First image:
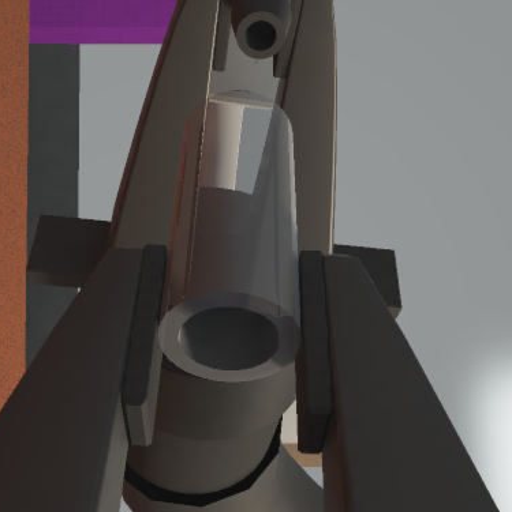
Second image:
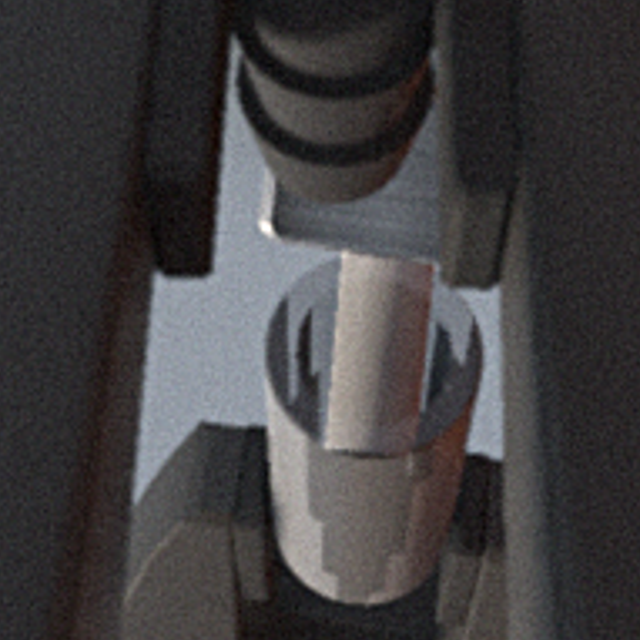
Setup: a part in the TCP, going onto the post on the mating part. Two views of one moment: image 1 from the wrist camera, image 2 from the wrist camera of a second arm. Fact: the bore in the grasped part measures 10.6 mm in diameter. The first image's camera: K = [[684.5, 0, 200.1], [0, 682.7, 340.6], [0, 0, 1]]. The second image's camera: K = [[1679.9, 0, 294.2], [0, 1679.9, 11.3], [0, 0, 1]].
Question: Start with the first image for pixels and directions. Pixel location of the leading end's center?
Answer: [237, 138]
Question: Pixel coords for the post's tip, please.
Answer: [260, 36]
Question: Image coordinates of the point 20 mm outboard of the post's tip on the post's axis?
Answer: [260, 105]
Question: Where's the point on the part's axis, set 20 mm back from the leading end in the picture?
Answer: [233, 239]
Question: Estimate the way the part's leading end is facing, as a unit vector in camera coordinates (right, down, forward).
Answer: [0.06, -0.78, 0.62]
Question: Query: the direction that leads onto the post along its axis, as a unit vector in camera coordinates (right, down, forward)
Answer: [0.06, -0.78, 0.62]
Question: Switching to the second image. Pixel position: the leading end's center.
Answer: [374, 350]
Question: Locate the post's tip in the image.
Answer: [334, 138]
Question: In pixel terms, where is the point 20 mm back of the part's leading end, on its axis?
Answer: [366, 452]
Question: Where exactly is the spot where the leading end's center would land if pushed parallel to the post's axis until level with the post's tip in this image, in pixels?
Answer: [389, 144]
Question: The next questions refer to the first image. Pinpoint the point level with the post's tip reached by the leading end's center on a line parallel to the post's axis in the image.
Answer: [242, 35]
